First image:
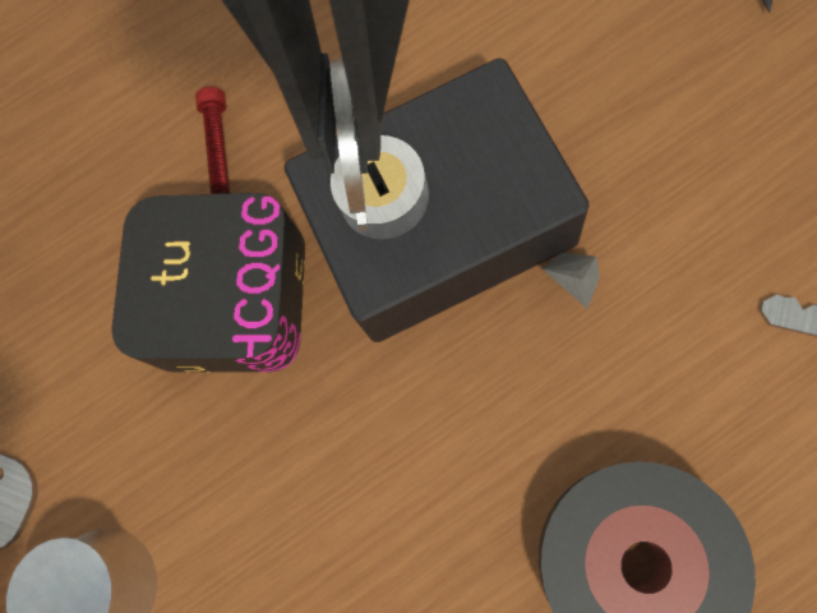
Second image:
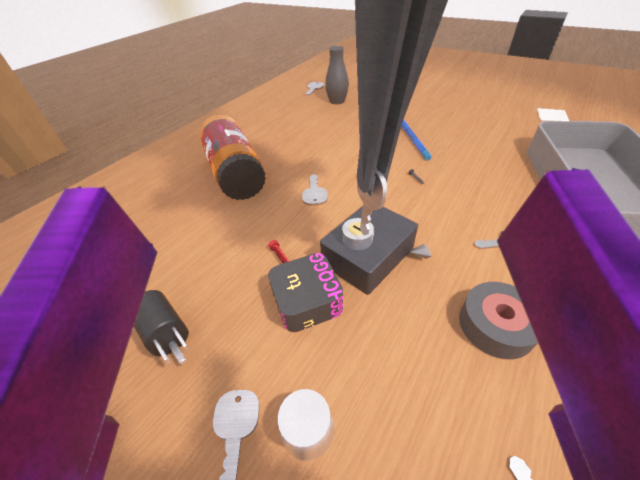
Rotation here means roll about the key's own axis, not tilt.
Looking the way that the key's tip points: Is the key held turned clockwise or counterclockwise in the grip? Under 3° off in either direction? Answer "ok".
counterclockwise
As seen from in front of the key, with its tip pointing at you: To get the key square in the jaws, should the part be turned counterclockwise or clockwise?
counterclockwise
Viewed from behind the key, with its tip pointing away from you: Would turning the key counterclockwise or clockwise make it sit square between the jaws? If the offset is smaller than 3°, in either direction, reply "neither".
clockwise
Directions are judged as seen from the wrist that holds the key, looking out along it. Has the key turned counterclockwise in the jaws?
yes
